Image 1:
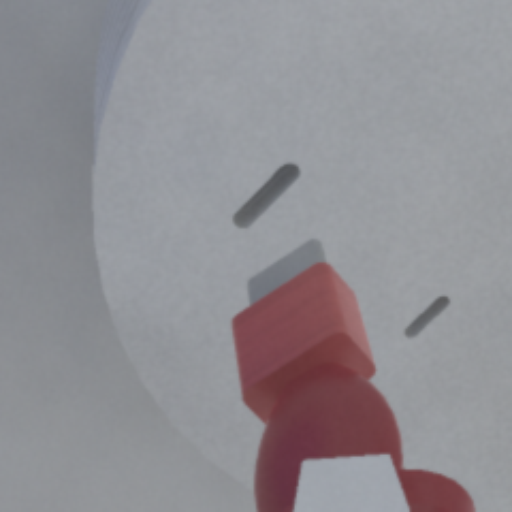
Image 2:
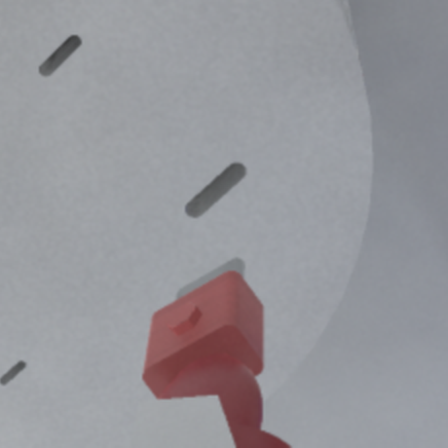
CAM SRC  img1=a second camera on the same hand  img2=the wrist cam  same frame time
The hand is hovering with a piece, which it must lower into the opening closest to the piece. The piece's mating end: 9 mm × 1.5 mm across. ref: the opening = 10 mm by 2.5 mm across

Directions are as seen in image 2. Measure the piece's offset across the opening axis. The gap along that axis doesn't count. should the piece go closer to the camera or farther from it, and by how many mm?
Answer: closer to the camera, 1.8 mm

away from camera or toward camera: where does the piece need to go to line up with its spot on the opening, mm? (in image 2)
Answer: toward camera, 1.8 mm

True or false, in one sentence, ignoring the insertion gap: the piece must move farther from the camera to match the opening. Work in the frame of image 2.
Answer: False, it must not move farther from the camera.

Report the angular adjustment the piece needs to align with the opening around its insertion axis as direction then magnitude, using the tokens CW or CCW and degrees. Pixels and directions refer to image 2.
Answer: CCW 12.3

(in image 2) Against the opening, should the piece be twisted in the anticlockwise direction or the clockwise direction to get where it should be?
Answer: anticlockwise

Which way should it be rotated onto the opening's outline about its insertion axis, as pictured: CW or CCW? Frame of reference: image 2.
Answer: CCW

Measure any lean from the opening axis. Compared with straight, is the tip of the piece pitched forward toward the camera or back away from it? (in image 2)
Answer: The tip is pitched back away from the camera.

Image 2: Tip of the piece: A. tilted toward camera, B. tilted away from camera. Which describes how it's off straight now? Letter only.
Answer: B

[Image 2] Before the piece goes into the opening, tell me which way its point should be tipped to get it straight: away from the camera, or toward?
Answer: Toward
